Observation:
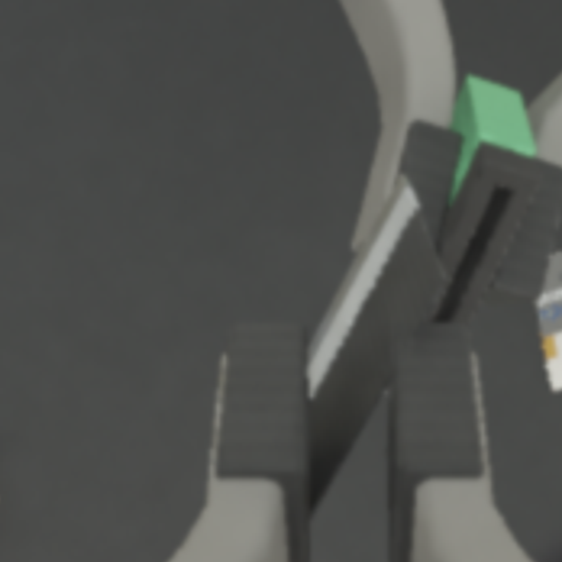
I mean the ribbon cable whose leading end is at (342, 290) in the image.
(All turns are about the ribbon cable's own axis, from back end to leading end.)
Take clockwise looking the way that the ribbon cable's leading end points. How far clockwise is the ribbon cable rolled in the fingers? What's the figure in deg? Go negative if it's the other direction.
26.5

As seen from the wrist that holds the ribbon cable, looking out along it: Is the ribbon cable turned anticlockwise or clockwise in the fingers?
clockwise

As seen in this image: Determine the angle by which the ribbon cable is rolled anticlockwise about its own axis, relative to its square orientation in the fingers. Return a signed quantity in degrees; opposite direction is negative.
-26.5

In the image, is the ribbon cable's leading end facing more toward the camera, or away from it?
away

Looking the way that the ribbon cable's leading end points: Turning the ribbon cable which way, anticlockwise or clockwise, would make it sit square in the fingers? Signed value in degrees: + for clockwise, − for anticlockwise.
-26.5
